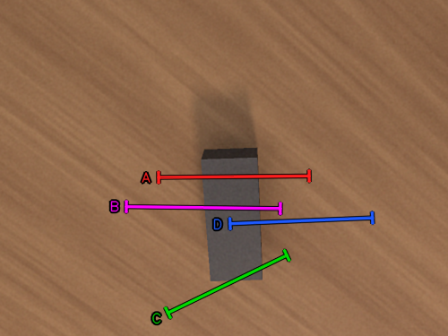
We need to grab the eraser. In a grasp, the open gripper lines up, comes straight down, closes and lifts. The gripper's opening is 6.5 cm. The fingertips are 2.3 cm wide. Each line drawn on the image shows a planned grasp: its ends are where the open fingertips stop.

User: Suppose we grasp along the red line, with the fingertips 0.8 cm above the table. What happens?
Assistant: It's held firmly, and lifts cleanly.
